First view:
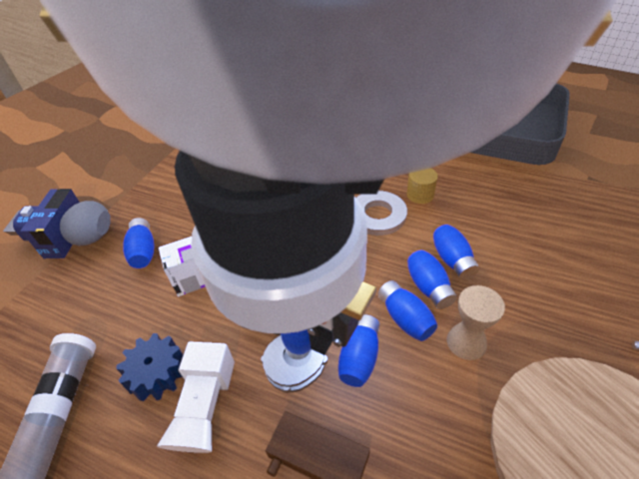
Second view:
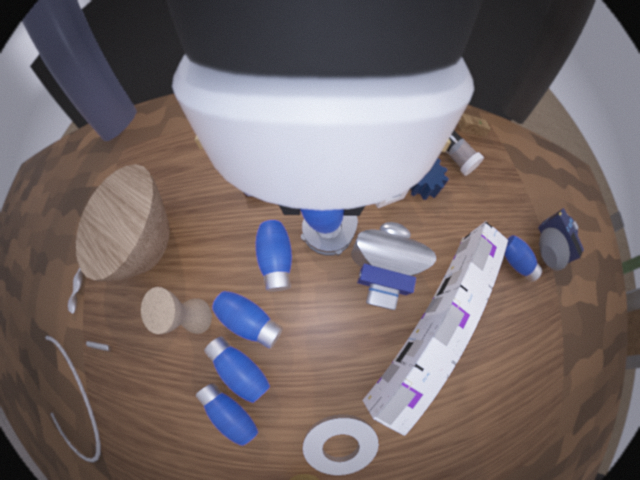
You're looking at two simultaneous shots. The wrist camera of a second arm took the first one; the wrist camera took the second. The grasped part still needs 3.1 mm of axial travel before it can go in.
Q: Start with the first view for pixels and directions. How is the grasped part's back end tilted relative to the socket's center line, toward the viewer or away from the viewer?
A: toward
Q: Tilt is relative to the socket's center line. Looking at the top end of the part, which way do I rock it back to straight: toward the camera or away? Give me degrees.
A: Away from the camera, 6°
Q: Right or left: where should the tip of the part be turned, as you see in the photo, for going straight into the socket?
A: right
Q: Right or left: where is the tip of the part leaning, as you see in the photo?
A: left
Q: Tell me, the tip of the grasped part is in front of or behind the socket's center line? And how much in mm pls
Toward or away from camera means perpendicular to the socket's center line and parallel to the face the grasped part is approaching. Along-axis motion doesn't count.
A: 2.1 mm behind
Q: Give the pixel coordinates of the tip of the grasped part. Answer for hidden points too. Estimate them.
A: [297, 348]
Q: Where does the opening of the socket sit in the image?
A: [297, 353]
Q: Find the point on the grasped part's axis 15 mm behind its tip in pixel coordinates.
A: [299, 338]
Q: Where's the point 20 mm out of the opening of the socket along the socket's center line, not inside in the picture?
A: [294, 337]
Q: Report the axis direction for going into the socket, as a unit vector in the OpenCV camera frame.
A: [0.06, 0.68, 0.73]
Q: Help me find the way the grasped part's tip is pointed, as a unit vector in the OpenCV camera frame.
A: [-0.10, 0.62, 0.78]
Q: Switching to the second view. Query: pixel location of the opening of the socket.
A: [328, 225]
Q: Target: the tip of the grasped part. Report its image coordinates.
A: [329, 227]
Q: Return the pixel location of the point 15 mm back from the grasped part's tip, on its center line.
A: [325, 217]
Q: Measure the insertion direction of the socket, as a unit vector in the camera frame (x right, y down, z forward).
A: [0.00, 0.35, 0.94]
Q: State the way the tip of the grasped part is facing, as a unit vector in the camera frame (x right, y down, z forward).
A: [0.18, 0.34, 0.92]
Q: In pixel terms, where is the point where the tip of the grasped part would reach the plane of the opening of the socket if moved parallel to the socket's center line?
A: [329, 228]
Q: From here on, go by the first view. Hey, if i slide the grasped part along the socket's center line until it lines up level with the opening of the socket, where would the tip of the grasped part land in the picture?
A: [298, 350]
